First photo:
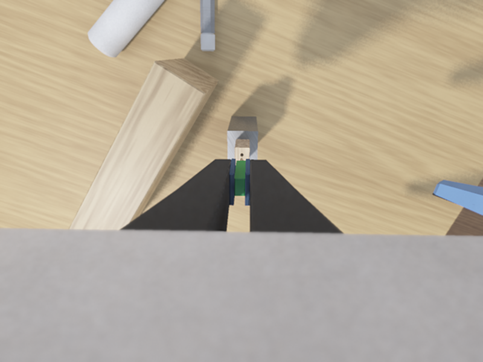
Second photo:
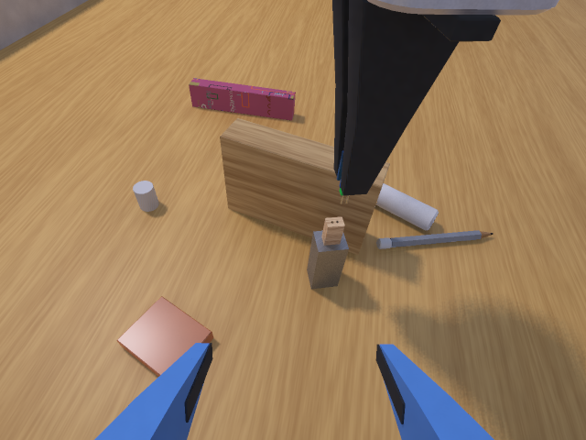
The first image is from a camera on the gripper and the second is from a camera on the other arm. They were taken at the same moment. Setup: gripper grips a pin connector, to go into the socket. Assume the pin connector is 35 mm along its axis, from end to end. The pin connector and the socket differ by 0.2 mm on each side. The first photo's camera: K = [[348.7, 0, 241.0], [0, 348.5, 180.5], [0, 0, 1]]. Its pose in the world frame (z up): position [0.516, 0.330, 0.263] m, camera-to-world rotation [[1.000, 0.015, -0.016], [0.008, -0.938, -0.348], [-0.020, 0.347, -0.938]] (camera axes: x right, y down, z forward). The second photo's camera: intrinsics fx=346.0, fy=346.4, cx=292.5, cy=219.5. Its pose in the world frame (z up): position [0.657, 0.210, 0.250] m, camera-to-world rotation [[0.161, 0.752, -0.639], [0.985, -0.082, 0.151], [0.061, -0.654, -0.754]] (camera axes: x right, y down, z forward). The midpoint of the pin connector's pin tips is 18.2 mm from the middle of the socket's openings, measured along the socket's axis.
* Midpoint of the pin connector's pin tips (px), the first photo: [241, 162]
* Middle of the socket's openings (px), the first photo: [241, 157]
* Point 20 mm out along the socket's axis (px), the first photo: [241, 169]
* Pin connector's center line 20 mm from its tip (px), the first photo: [240, 175]
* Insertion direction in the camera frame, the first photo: [0.02, -0.35, 0.94]
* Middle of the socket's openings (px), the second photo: [335, 221]
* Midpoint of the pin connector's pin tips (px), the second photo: [343, 203]
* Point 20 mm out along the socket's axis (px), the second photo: [339, 201]
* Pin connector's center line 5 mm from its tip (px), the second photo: [345, 197]
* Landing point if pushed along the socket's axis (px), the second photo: [339, 221]
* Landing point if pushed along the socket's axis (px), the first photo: [242, 153]
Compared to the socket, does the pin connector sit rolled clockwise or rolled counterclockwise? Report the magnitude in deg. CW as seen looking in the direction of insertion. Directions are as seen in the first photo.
Hard to tell from this view: somewhere between 4 deg clockwise and 25 deg counterclockwise. A closer look or another angle would help.
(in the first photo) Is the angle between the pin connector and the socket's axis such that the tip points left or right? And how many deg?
0 deg
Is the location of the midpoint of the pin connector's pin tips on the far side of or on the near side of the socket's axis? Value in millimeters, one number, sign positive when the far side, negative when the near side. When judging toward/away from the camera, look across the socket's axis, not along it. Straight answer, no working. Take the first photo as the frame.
-2.9
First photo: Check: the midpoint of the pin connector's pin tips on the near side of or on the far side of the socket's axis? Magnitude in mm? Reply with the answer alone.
Near side, 2.9 mm
